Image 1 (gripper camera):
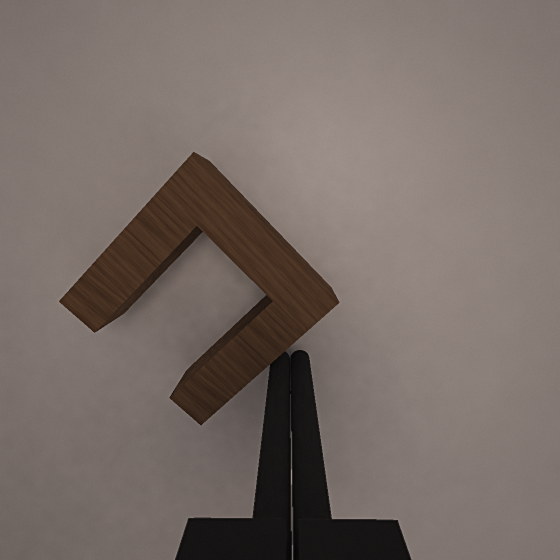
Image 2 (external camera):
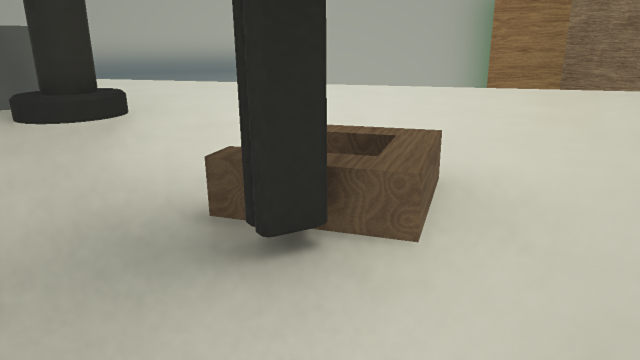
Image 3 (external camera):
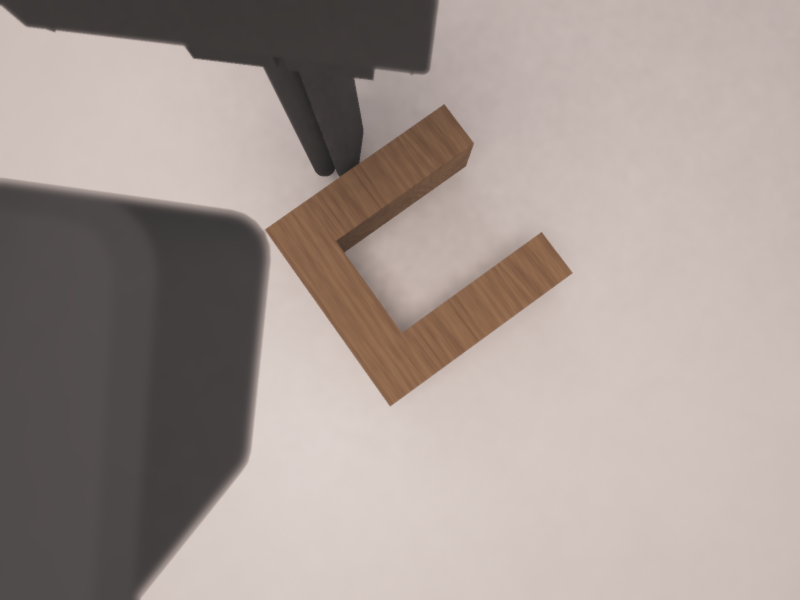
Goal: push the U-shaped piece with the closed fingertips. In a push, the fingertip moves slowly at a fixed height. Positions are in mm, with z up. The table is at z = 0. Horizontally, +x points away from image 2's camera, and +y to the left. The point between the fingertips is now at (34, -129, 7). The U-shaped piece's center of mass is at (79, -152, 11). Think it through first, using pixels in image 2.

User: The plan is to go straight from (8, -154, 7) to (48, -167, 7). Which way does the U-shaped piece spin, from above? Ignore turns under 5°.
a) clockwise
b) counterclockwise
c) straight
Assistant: Center of mass: (351, 169)
Path: (377, 261) to (404, 205)
Looking along the push, its line passes 25 mm right of the center of mass.
Pushing on the right turns it counterclockwise.
Answer: b
